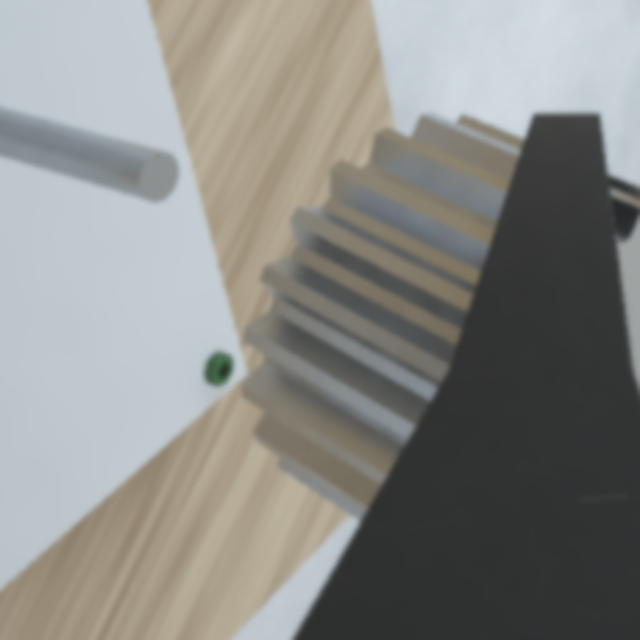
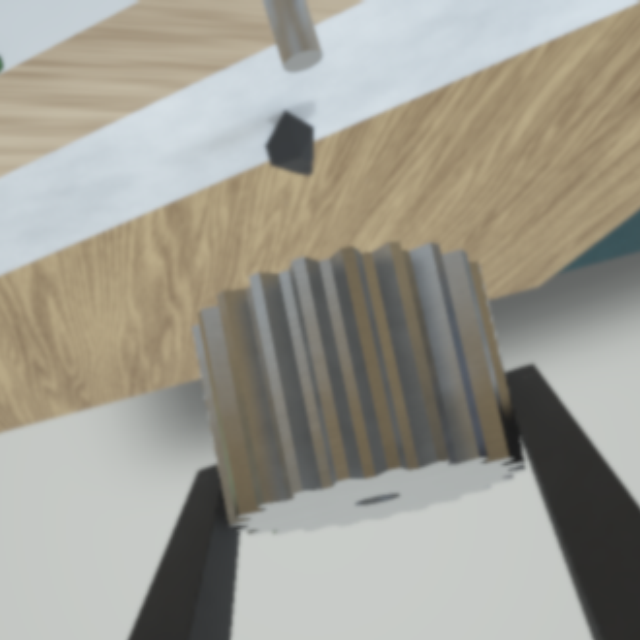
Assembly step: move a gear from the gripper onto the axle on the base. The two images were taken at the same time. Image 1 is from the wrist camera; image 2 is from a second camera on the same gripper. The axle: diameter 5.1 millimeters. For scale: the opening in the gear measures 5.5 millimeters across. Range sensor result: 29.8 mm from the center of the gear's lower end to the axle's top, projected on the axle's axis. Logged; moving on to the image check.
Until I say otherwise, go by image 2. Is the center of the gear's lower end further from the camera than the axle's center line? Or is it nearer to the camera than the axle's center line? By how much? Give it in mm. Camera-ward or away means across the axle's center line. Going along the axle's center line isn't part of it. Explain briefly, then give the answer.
Image 2: leading end at (336, 306), axle at (303, 61)
Image 1: leading end at (400, 300), axle at (159, 176)
Let g be the gap along the axis, d the offset away from image 2's camera, and s the offset to the right in image 2
s ≈ -4.9 mm
In image 2 it looks 27.0 mm out along the axis: 0.92 g + 0.4 d + 0.01 s = 27.0
In image 1 it looks 4.6 mm across the axis (down is positive): -0.48 d - 0.88 s = 4.6
Solving: g = 29.7 mm, d = -0.6 mm
Answer: 0.6 mm nearer
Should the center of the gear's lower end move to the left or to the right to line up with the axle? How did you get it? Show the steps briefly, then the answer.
Leading end at (336, 306), axle at (303, 61)
Gap along the axis ≈ 29.8 mm
Pushed straight on, it lands at (264, 72)
Its miss has a component of 40.7 px to the left
Scale that way ≈ 8.3 px/mm
Offset = 40.7 / 8.3 = 4.9 mm
Answer: Right
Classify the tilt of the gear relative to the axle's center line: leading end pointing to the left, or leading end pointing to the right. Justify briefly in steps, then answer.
Leading end at (336, 306)
20 mm back along its center line: (370, 466)
If it were straight, that would be at (385, 465)
The difference has a component of 14.6 px to the left
At about 8.46 px/mm, that's 14.6 / 8.46 = 1.7 mm
Its rear end leans asin(1.7 / 20) = 5° that way, so its leading end points to the right
Answer: Right
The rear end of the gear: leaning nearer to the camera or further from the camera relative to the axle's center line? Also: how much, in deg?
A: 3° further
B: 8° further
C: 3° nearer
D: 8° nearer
D
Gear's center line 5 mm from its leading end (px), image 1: (440, 321)
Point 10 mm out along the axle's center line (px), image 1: (236, 198)
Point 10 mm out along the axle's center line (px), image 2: (327, 139)
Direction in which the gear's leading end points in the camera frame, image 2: [-0.19, -0.97, 0.16]
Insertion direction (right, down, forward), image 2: [-0.29, -0.96, 0.03]
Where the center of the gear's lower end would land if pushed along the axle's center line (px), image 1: (157, 225)
